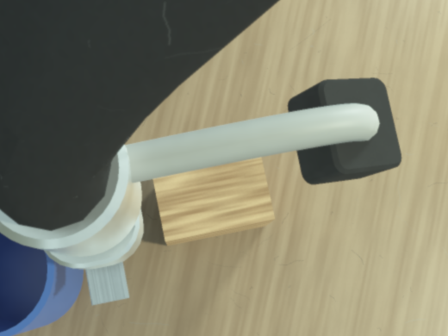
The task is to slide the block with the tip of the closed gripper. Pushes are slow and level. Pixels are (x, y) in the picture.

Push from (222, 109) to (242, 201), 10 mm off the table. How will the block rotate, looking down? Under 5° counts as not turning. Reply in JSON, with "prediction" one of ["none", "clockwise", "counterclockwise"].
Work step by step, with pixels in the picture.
In the picture, it goes mostly down.
The center of mass is at (211, 201).
The push's line passes right of the center of mass.
Pushing down, right of the center of mass, turns it clockwise.
Answer: {"prediction": "clockwise"}
